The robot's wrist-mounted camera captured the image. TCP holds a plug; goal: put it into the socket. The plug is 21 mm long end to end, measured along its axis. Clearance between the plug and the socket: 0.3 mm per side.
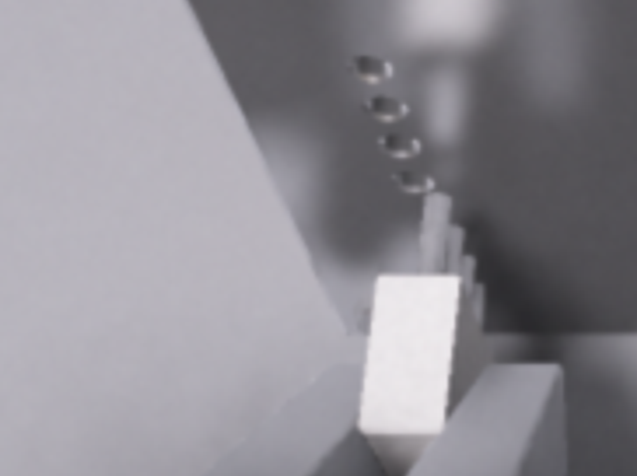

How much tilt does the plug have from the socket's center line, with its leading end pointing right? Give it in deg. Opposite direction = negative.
0.5
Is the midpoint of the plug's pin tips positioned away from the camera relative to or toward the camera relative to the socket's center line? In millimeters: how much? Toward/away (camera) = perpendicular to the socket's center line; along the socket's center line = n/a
13 mm away
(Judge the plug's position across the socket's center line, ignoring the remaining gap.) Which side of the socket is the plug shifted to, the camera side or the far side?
The far side, 13 mm.
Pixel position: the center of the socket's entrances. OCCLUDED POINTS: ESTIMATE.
[392, 127]
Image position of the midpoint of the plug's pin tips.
[457, 245]
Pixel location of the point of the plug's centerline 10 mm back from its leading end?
[444, 359]
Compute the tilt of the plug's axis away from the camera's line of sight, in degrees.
63.4
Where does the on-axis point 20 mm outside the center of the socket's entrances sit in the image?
[363, 366]
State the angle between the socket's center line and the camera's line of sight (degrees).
57.9
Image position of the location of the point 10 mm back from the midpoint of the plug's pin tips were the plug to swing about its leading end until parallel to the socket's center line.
[445, 357]
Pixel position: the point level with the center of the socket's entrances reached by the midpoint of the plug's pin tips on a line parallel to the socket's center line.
[459, 224]
